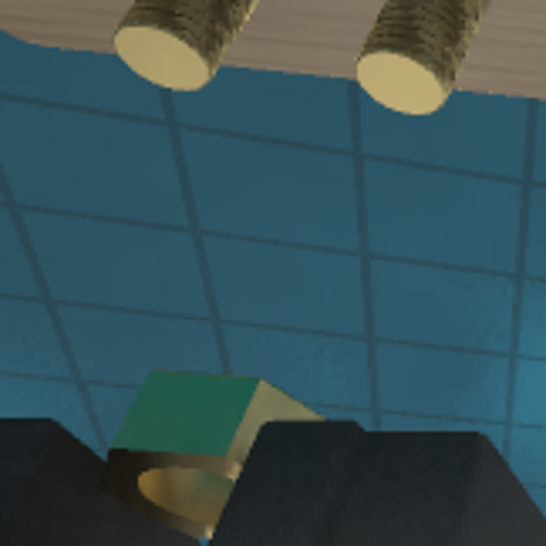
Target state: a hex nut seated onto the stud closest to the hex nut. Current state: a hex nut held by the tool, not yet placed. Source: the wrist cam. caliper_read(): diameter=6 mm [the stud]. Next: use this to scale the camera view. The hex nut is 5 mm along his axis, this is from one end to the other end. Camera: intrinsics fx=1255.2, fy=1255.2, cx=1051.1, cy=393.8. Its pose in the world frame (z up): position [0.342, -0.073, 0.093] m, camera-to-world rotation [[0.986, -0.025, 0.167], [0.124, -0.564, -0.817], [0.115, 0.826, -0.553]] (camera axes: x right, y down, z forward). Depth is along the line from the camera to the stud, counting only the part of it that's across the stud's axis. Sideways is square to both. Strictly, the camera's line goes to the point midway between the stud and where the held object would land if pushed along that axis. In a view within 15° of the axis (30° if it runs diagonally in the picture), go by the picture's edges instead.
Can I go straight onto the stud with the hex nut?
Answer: Yes. It's lined up and straight, so push it straight on.
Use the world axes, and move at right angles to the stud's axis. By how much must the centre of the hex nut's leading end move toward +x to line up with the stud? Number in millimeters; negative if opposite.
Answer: +0.1
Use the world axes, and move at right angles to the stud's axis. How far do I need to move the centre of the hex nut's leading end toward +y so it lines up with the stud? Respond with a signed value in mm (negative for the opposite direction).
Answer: +0.2
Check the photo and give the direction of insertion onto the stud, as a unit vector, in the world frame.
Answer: [0.14, 0.00, -0.99]
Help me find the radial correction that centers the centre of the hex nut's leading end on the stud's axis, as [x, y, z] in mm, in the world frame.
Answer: [0.1, 0.2, 0.0]
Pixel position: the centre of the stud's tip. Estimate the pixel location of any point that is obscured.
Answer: (400, 84)
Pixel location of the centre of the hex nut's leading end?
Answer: (244, 419)
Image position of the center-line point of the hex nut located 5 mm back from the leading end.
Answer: (209, 497)
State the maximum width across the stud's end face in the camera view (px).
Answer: 97 px
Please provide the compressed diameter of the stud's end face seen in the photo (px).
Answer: 56 px
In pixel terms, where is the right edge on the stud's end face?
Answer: (443, 104)
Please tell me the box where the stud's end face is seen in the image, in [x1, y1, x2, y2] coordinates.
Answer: [354, 50, 444, 116]
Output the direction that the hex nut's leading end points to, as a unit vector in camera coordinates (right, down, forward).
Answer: [0.02, -0.82, 0.57]
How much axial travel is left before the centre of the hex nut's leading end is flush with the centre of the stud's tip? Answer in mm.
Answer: 27.3 mm
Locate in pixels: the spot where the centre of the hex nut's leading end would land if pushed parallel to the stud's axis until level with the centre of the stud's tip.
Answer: (399, 86)
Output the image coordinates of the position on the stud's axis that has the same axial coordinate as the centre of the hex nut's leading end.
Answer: (244, 417)
